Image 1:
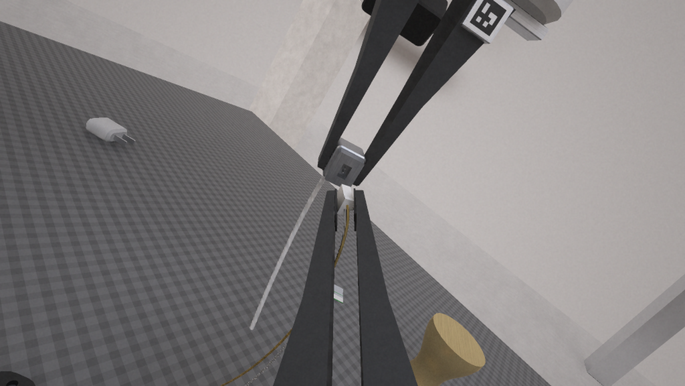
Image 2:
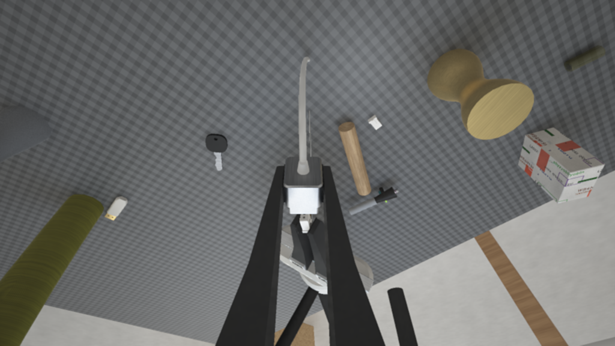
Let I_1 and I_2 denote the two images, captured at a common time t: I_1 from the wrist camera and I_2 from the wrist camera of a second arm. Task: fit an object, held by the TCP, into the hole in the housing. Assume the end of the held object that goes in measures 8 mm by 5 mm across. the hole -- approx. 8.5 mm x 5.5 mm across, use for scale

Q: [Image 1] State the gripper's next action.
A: Swing the object's back end 5° left and 9° towards the camera, pivoting on its tip. Roll it 5° clockwise, as seen from its back end. Move the object 2 mm right and 3 mm towards the camera. Then push it straight in.
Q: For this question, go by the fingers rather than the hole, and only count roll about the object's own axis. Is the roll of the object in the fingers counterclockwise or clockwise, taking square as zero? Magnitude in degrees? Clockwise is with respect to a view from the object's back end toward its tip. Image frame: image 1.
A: clockwise, 27°
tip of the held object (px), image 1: (342, 191)
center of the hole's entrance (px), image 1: (344, 171)
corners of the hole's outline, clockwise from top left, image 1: (343, 163), (352, 167), (344, 179), (336, 175)
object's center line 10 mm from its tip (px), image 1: (345, 202)
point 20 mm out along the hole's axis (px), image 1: (345, 186)
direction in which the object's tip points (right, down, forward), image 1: [-0.12, -0.57, 0.81]
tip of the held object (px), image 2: (304, 215)
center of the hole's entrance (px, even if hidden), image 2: (303, 200)
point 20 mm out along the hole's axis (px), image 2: (304, 220)
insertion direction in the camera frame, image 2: [0.00, -0.70, -0.72]
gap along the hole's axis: 19 mm
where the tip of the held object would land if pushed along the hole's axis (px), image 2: (303, 195)
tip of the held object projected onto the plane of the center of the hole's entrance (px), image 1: (341, 176)
